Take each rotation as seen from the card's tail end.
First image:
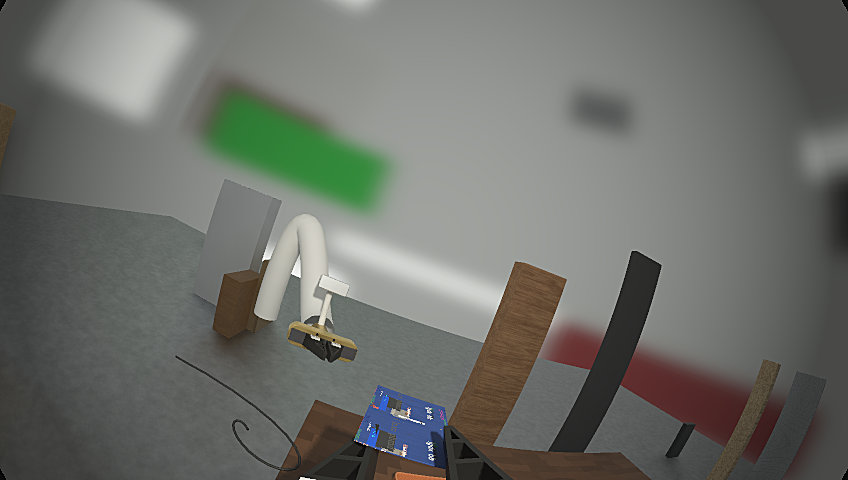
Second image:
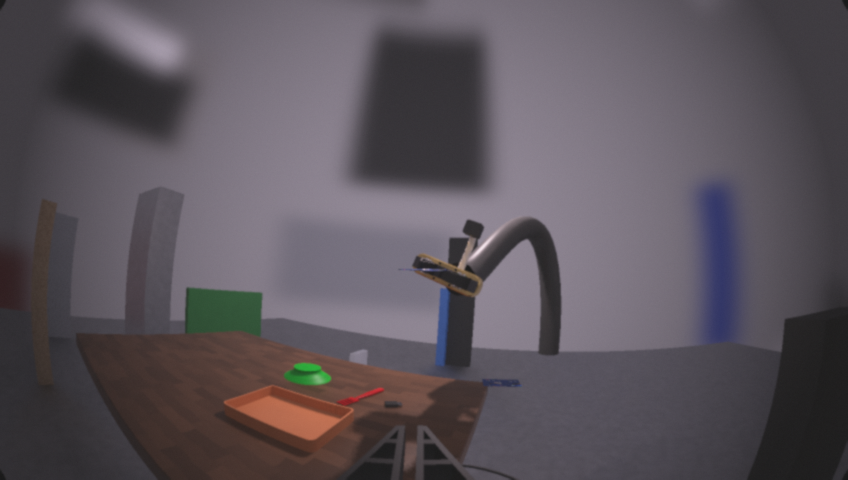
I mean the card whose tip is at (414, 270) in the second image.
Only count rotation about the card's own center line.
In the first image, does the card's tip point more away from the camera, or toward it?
Away
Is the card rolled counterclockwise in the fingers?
No
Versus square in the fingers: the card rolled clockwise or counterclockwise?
Clockwise
